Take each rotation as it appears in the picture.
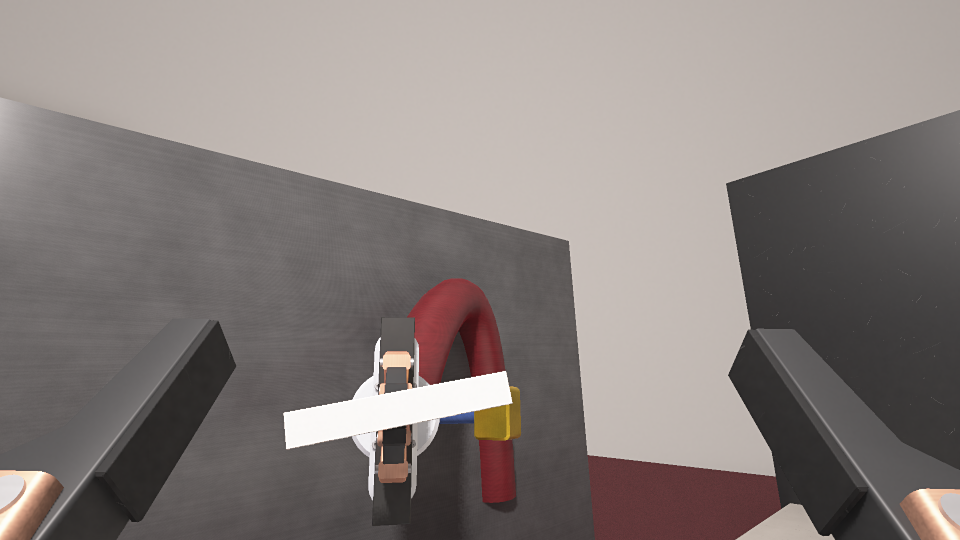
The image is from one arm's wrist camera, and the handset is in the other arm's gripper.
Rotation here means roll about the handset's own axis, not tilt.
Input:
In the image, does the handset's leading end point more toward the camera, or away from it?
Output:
toward

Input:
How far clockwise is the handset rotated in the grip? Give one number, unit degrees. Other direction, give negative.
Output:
-9.9
